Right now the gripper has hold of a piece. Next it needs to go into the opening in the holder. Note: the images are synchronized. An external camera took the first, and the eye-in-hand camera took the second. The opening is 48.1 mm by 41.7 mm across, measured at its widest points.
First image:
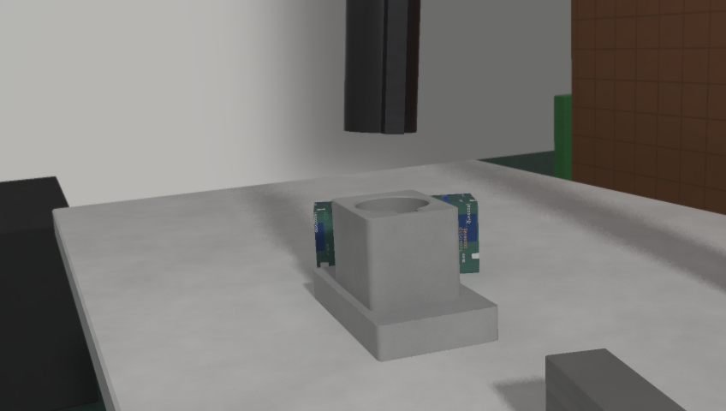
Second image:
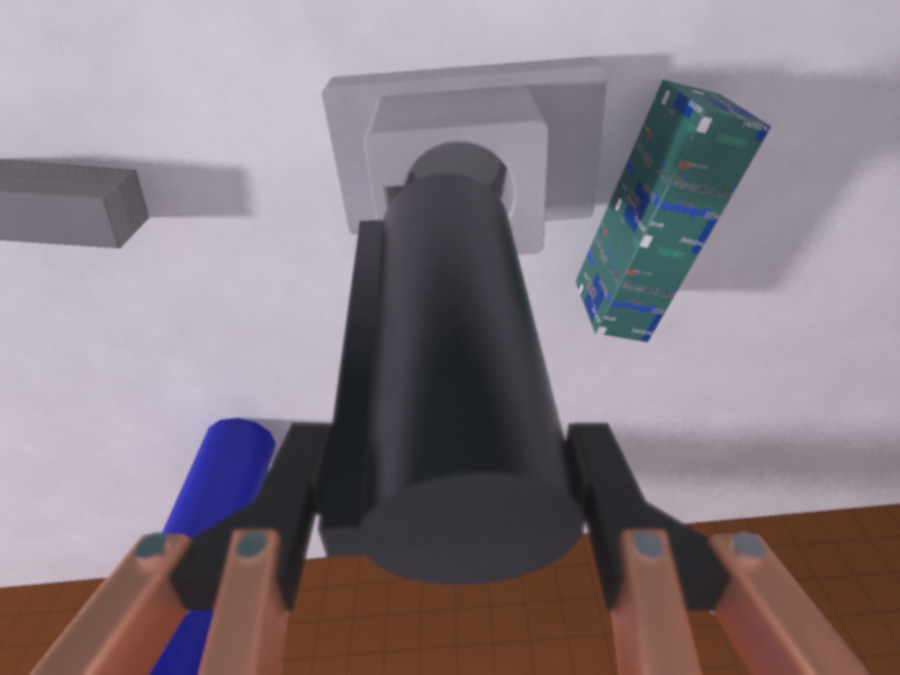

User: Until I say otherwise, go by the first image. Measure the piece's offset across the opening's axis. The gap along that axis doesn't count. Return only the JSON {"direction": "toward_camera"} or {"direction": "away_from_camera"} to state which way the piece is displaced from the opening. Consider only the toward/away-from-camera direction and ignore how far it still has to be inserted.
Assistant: {"direction": "toward_camera"}

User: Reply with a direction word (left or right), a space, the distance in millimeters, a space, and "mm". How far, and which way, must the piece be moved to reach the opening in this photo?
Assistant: right 5 mm

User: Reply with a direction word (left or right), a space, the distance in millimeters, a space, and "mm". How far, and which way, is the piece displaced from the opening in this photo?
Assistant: left 5 mm

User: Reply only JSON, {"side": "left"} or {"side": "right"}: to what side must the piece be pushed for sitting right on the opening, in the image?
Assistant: {"side": "right"}

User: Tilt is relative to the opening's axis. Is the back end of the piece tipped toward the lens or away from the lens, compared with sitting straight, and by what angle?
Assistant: Away from the lens, 3°

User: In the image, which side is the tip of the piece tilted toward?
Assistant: Left

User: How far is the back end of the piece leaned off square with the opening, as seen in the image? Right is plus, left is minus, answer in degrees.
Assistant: 4°
